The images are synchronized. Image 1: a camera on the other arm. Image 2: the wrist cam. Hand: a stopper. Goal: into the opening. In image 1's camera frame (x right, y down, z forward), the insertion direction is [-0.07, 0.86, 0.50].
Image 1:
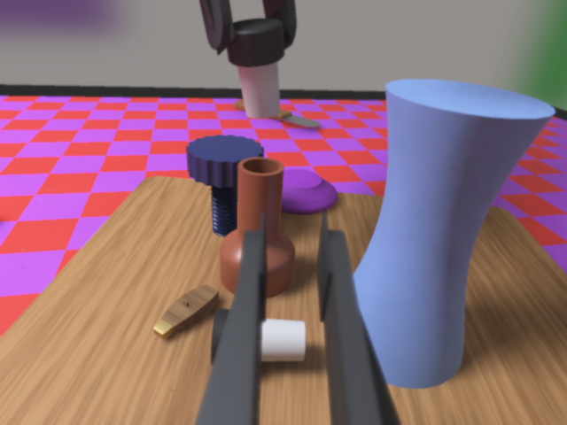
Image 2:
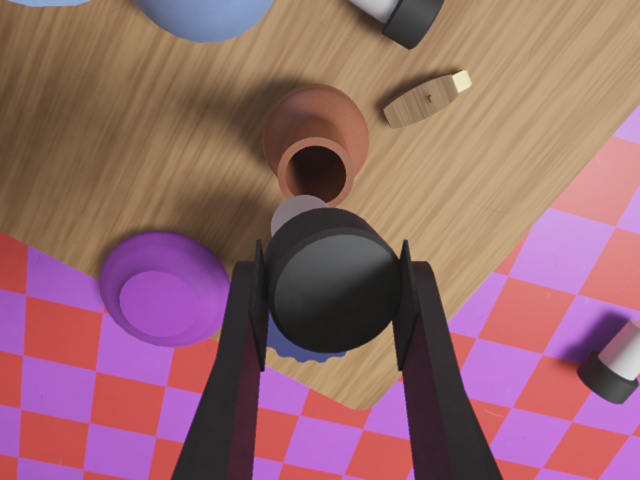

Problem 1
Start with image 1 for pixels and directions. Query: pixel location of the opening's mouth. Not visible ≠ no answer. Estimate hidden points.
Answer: [261, 165]
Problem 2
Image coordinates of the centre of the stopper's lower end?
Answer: [263, 111]
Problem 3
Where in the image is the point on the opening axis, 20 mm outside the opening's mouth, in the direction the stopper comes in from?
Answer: [262, 127]
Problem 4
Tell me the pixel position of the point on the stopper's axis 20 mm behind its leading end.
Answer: [258, 70]
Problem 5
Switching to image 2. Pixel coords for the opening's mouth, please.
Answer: [315, 176]
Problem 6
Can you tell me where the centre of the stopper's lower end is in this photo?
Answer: [303, 226]
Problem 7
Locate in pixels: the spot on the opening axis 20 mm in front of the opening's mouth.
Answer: [315, 195]
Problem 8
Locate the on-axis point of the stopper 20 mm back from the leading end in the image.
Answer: [318, 255]
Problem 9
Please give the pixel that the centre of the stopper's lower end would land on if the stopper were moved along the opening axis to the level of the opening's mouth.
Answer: [305, 196]
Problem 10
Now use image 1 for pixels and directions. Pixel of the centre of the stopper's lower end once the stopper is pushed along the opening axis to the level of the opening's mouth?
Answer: [261, 160]
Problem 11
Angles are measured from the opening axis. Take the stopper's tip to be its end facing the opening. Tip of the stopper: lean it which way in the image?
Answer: Left
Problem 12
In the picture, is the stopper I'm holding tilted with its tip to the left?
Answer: No
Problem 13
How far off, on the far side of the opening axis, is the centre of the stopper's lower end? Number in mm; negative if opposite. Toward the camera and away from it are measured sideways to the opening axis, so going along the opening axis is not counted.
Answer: 7
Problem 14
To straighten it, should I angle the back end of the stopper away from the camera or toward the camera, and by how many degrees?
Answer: Away from the camera, 7 degrees
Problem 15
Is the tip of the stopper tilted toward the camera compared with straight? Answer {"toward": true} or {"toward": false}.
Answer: {"toward": false}
